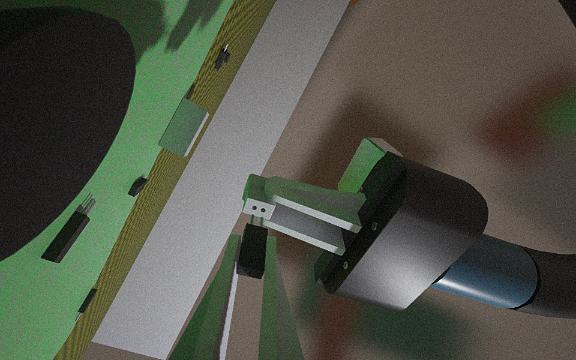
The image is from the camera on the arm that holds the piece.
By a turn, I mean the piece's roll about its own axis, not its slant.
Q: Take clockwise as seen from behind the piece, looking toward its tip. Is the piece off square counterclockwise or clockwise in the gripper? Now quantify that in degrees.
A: 15.4° clockwise
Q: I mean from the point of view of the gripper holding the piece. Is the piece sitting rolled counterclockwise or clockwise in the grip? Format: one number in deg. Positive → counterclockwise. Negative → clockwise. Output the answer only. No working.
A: -15.4
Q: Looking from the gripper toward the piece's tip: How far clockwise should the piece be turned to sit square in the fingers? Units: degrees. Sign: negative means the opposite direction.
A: -15.4
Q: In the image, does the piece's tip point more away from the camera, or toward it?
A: away
